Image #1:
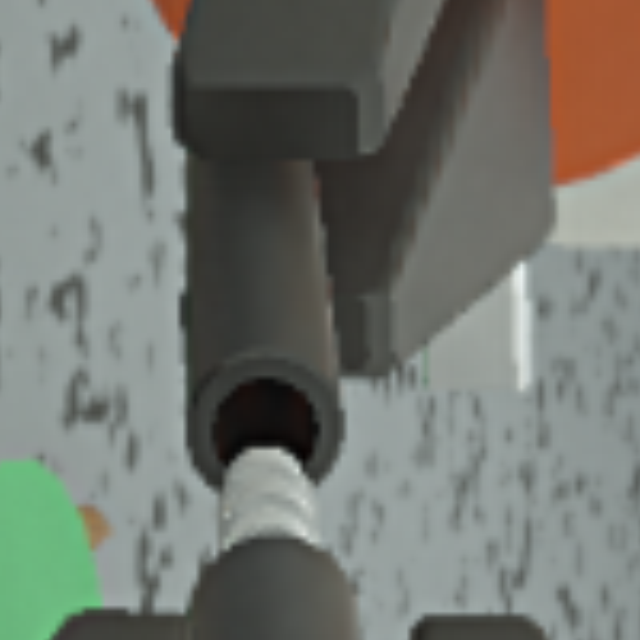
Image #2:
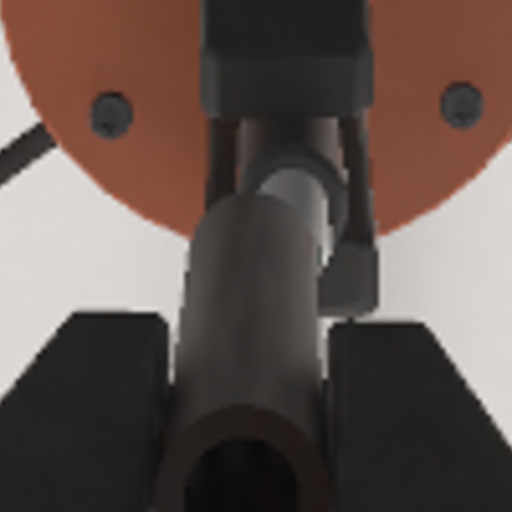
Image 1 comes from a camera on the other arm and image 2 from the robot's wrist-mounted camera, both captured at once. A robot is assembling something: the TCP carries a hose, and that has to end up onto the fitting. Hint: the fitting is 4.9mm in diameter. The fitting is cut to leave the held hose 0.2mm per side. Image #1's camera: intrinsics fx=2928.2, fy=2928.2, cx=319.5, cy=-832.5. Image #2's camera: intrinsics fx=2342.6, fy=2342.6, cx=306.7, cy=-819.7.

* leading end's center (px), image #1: [265, 431]
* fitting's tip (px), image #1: [264, 485]
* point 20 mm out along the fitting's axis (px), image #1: [255, 321]
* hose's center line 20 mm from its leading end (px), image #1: [255, 274]
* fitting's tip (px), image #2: [292, 255]
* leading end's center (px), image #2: [251, 257]
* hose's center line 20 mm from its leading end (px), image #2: [247, 354]
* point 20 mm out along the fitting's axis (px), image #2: [295, 351]
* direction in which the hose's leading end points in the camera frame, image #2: [-0.01, 0.19, 0.98]
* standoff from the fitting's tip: 0.2 mm
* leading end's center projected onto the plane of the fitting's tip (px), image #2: [251, 257]
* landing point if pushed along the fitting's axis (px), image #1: [265, 432]
